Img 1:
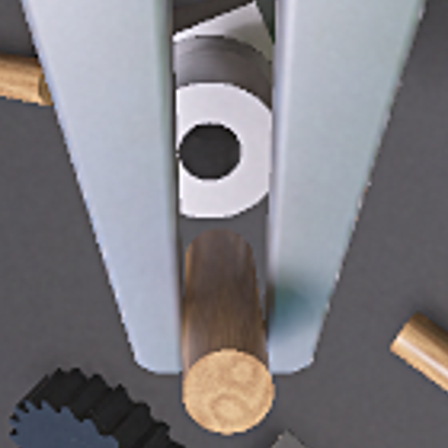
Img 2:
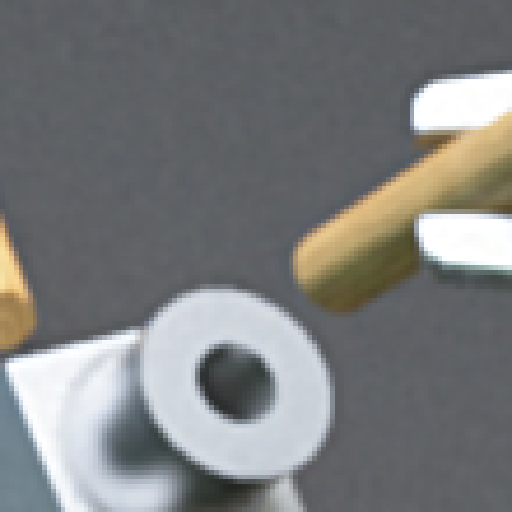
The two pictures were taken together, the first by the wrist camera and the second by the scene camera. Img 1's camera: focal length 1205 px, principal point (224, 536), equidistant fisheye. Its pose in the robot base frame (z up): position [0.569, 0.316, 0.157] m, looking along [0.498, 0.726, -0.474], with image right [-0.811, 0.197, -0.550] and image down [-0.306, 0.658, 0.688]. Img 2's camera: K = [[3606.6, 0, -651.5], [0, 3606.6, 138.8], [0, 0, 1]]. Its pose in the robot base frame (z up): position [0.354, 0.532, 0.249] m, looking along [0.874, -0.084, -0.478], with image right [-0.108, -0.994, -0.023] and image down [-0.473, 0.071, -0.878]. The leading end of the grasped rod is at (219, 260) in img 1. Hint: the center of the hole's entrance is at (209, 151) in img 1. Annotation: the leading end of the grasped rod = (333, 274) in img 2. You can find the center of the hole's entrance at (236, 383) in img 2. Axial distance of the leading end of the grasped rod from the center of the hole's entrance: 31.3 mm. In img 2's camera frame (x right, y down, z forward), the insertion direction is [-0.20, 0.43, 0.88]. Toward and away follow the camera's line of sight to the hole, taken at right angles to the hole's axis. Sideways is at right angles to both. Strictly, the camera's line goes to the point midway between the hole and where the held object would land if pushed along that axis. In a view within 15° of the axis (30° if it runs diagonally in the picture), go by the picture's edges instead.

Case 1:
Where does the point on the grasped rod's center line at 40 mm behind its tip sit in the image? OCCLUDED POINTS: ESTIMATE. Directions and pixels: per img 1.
(227, 385)
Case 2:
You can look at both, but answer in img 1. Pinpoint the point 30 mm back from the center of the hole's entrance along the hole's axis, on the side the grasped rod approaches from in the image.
(210, 231)
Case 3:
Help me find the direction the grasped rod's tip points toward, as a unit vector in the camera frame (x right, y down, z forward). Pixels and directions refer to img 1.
[-0.02, -0.52, 0.86]
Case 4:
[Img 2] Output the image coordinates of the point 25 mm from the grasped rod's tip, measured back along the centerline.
(480, 180)
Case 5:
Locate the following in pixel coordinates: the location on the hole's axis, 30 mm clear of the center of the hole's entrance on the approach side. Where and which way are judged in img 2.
(359, 275)
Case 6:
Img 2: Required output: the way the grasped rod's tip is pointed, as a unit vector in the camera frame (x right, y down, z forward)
[-0.32, 0.39, 0.86]
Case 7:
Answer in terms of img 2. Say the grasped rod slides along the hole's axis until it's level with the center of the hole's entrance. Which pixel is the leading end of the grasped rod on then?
(206, 387)
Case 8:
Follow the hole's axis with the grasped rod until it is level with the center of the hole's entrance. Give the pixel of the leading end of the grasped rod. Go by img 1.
(217, 173)
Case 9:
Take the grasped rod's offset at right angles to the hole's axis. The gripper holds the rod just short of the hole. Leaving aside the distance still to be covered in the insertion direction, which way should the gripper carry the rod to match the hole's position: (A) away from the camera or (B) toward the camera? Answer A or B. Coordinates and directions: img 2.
A
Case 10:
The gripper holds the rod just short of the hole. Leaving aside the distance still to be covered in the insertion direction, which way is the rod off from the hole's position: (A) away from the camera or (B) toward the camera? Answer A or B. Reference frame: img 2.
B
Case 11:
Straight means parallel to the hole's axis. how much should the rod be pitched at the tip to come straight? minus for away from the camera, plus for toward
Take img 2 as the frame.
-5°
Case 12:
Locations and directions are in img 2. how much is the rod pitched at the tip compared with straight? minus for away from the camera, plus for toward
+5°
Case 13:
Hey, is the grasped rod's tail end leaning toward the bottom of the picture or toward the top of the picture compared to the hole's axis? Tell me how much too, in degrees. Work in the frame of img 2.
Down, 6°
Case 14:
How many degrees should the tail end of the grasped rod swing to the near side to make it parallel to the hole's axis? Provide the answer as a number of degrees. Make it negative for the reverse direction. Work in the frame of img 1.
-7
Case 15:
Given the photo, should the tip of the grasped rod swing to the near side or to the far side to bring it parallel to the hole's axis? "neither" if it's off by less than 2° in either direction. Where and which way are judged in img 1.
Near side
